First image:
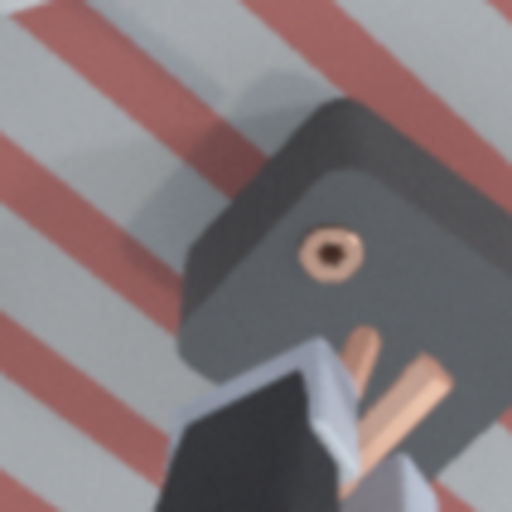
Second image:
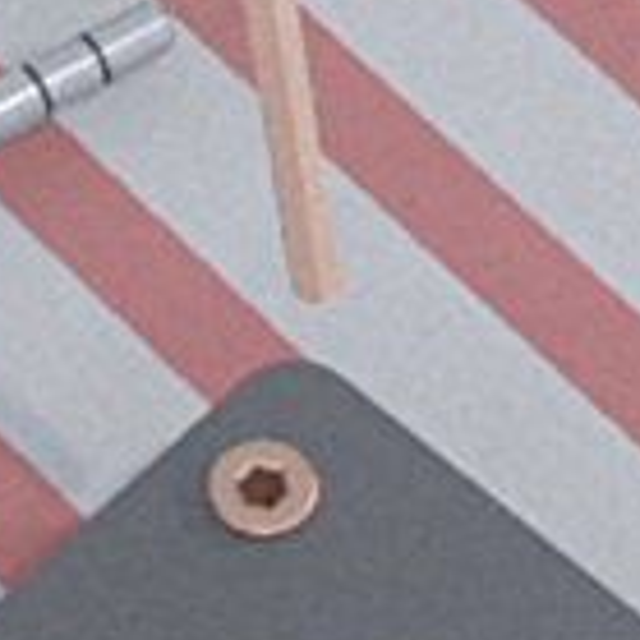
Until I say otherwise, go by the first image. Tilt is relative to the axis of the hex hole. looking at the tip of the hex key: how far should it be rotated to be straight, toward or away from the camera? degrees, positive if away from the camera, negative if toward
-19°
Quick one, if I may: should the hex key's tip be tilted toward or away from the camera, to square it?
Toward
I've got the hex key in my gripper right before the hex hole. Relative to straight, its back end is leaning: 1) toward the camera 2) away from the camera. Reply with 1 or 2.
1
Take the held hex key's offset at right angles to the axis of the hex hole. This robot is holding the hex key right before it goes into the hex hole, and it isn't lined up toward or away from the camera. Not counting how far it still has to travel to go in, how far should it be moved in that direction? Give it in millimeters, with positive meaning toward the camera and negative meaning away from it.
-3.5 mm
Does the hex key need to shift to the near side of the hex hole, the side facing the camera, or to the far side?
far
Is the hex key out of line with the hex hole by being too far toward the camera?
Yes
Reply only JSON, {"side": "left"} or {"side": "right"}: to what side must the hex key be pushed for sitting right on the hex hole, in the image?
{"side": "left"}
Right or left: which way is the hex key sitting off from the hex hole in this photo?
right
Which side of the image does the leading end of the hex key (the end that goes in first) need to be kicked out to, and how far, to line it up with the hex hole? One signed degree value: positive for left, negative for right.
8°
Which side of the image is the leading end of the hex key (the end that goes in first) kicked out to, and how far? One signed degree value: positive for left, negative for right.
-8°
